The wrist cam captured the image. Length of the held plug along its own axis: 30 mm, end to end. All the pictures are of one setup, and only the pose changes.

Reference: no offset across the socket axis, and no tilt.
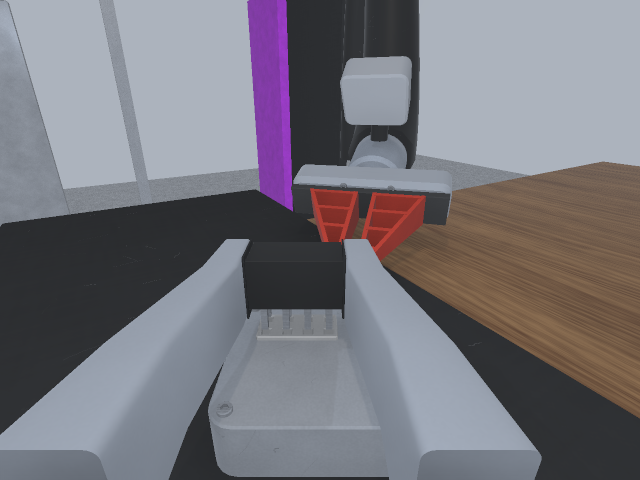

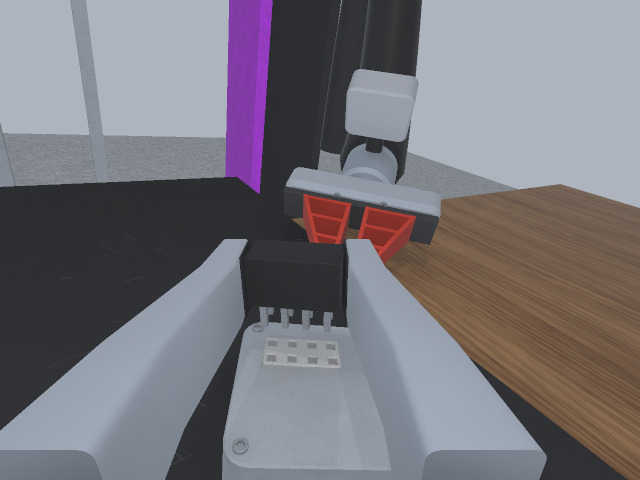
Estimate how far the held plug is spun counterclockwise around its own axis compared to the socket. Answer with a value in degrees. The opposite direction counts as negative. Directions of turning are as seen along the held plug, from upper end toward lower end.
-12

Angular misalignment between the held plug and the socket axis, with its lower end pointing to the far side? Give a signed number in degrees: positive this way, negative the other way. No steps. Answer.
-3

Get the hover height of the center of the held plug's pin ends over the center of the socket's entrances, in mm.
12.9 mm
